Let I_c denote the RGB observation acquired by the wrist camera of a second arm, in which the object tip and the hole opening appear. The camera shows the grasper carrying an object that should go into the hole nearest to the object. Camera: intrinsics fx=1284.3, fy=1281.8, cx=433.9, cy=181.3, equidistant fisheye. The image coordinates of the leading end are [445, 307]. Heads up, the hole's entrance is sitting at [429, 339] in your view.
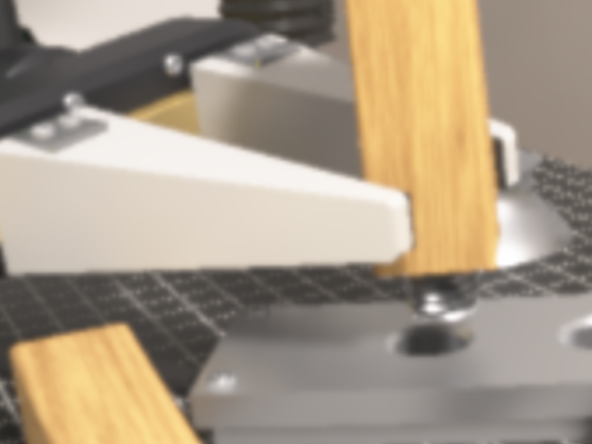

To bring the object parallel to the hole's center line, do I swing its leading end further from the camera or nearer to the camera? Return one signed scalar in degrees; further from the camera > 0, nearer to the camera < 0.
-4

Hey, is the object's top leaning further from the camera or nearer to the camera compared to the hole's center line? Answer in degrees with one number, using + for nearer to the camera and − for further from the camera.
4

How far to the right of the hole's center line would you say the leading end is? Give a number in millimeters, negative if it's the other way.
3.8

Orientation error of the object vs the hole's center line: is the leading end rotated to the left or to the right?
right

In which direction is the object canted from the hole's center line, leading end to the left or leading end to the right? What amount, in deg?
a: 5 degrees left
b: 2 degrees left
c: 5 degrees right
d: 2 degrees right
d

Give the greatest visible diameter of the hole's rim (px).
76 px

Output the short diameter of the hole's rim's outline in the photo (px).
28 px

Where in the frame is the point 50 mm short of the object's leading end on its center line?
[421, 81]

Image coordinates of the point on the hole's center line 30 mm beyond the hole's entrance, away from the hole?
[420, 206]

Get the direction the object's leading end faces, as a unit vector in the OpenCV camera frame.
[0.10, 0.94, 0.32]

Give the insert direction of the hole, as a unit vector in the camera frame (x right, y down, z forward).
[0.07, 0.96, 0.25]

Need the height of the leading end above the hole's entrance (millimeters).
7.2 mm

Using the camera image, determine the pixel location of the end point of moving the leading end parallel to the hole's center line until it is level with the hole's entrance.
[447, 338]

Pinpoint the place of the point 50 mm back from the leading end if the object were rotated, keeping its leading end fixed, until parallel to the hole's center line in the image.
[429, 77]
